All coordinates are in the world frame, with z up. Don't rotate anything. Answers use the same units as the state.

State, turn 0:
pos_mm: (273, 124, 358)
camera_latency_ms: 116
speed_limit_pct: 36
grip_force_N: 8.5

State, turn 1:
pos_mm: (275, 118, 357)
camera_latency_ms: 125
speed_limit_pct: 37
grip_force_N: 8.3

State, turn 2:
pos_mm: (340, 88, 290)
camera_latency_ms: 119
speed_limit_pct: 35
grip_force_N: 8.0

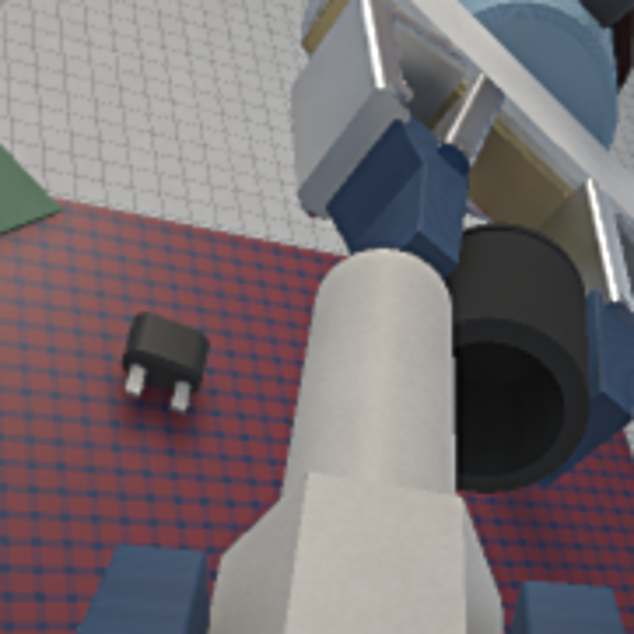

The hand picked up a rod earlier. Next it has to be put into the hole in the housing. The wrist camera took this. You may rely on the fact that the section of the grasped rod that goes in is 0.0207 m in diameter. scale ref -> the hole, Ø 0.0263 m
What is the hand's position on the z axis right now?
290
